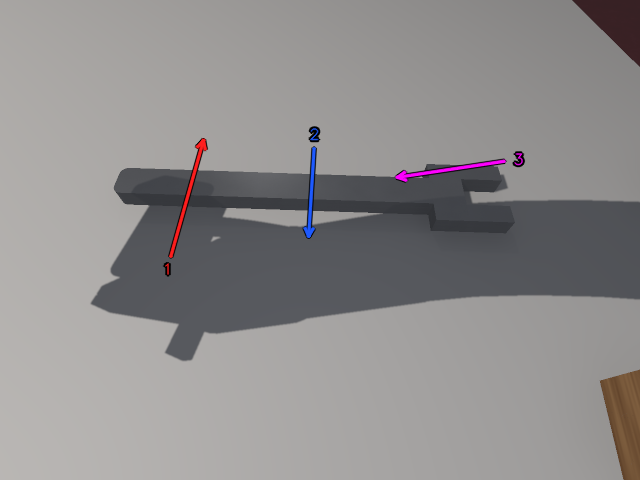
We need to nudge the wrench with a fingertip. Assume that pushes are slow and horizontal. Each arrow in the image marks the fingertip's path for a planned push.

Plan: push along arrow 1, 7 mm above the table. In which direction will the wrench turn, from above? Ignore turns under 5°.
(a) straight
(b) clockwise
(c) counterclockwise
b
